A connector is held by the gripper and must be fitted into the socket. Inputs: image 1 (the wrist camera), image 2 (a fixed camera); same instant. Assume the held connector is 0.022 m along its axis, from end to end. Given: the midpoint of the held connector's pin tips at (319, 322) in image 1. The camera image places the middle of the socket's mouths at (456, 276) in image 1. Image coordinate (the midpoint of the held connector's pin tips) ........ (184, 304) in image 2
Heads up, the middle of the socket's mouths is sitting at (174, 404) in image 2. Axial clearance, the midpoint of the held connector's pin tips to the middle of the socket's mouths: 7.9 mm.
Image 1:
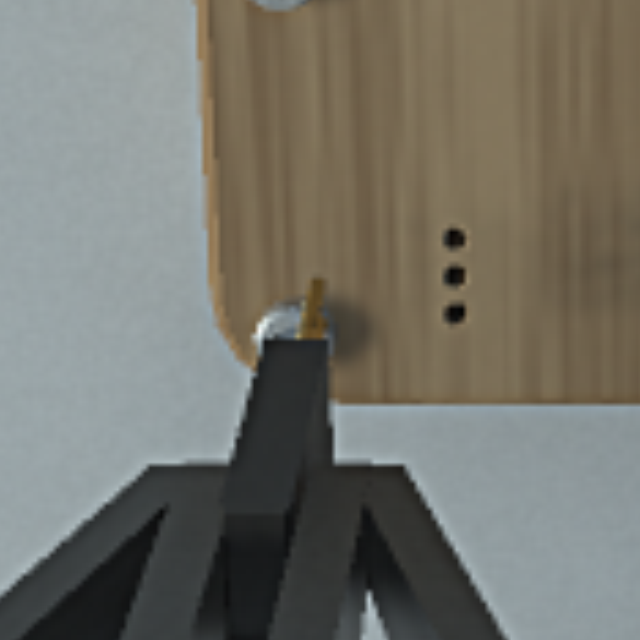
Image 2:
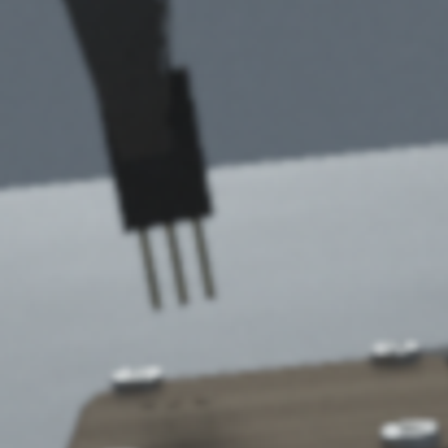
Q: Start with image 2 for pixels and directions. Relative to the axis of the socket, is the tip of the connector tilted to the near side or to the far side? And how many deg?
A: 1 degree to the near side

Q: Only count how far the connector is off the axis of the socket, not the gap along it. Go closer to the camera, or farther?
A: Closer.

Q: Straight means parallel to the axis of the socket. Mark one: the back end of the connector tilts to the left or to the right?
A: left

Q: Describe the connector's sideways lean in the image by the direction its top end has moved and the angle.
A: Left, 4°

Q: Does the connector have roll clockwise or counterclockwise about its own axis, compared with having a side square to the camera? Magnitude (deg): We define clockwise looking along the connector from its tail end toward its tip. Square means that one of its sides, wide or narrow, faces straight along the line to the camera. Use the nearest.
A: Can't tell exactly from this view: probably between 30 degrees clockwise and 2 degrees counterclockwise. I'd look again from closer, or from another side.
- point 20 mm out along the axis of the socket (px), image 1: (430, 465)
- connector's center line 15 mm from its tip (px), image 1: (279, 491)
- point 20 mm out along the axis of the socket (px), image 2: (150, 187)
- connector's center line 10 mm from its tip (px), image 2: (164, 199)
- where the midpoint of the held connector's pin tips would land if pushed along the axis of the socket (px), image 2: (193, 388)
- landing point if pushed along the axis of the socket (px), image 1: (335, 254)
